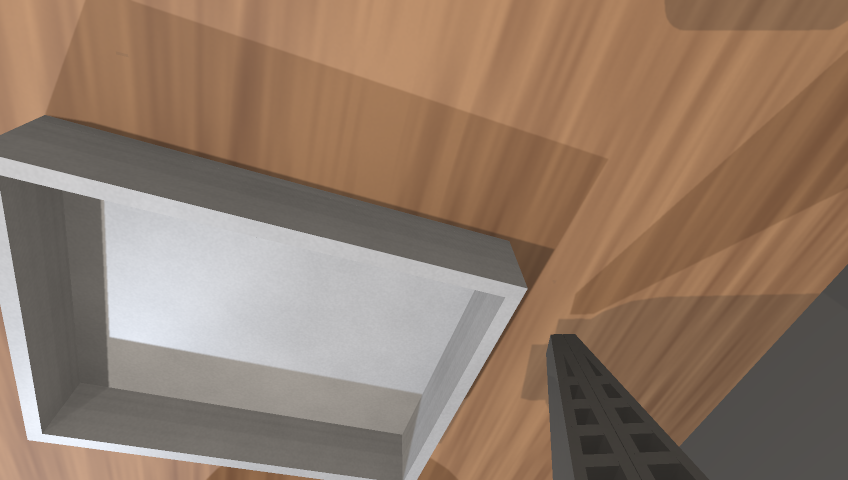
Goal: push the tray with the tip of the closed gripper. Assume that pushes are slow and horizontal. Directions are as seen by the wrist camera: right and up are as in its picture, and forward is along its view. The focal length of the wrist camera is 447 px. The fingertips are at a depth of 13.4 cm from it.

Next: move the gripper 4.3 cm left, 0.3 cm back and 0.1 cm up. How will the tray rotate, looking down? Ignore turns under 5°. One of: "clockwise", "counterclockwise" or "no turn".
no turn

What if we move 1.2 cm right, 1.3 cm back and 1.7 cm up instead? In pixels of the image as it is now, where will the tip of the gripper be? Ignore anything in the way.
[621, 294]
